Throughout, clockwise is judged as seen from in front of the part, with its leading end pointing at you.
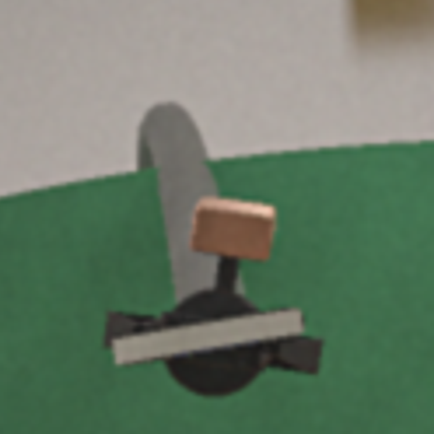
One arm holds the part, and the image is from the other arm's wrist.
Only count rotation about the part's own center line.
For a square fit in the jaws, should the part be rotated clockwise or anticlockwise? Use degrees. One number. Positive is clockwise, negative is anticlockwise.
17
